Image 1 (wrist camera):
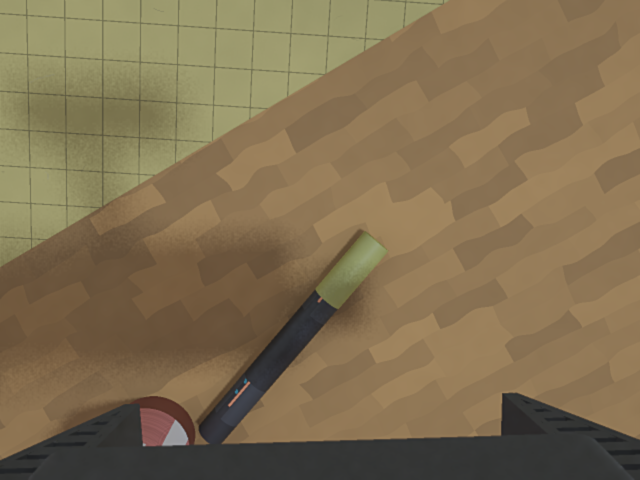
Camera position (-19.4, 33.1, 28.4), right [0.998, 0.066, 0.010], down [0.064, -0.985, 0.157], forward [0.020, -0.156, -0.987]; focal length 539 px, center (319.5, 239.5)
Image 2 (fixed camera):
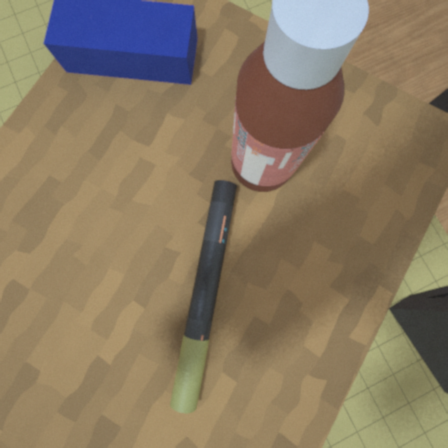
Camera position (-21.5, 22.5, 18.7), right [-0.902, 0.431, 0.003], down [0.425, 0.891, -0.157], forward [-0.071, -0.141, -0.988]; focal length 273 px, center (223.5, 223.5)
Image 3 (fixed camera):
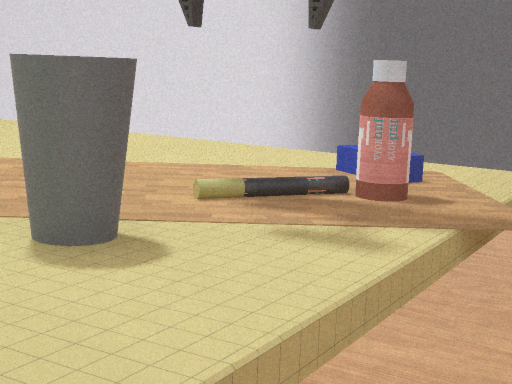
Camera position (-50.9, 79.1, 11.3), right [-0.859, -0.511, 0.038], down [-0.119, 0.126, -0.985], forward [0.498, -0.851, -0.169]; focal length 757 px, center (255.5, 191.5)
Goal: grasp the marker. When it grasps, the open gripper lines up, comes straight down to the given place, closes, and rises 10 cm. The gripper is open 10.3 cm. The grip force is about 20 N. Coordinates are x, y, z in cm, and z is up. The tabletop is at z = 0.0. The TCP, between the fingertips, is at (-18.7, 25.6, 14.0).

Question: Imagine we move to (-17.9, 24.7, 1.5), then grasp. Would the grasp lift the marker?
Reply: No

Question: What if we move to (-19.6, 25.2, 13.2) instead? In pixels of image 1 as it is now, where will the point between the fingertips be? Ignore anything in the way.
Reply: (288, 419)

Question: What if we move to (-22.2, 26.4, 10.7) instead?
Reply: (219, 347)
